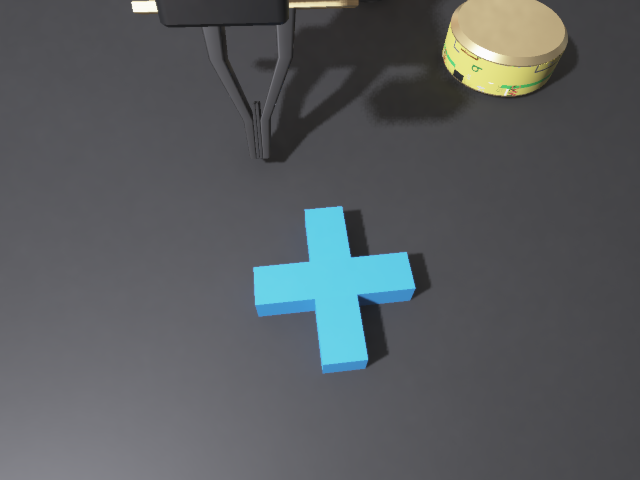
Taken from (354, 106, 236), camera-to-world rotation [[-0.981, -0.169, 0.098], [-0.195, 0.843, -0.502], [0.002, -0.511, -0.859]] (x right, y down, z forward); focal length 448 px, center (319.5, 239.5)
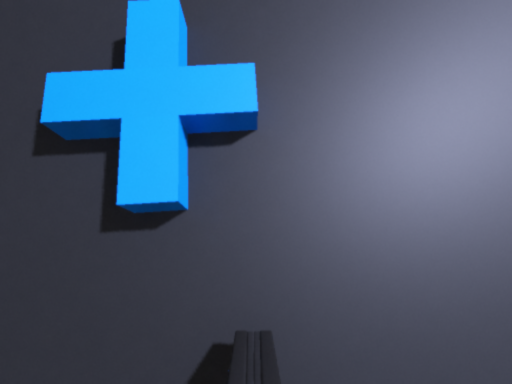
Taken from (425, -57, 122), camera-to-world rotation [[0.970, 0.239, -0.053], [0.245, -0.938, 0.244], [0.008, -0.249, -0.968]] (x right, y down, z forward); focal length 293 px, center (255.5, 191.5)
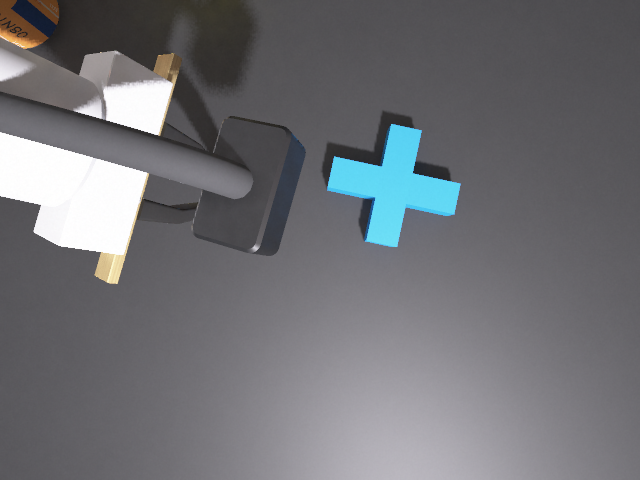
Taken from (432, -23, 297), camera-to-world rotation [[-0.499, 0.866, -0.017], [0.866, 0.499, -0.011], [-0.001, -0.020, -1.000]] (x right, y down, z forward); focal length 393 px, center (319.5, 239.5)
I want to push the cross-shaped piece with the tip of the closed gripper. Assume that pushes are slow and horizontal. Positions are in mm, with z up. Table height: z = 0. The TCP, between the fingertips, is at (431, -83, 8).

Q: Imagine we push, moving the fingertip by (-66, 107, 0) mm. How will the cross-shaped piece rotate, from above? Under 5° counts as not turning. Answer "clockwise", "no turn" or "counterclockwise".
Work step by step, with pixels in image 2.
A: The push goes from (253, 346) to (171, 55).
In image 2, it goes mostly up.
The center of mass is at (157, 102).
The push's line passes right of the center of mass.
Pushing up, right of the center of mass, turns it counterclockwise.
Answer: counterclockwise
